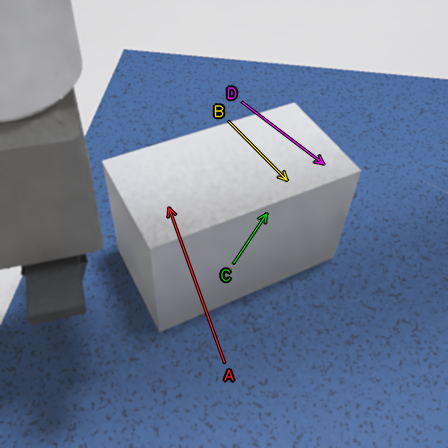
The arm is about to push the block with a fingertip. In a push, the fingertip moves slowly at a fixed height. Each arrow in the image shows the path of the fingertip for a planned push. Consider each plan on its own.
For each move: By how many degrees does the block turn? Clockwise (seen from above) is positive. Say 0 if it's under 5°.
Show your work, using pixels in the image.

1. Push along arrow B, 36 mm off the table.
Center of mass: [229, 213]
Path: [228, 121] to [286, 179]
Looking along the push, its line passes 43 mm left of the center of mass.
Pushing on the left turns it clockwise.
Answer: 29

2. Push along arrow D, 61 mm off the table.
Center of mass: [229, 213]
Path: [242, 102] to [323, 163]
Looking along the push, its line passes 47 mm left of the center of mass.
Pushing on the left turns it clockwise.
Answer: 34
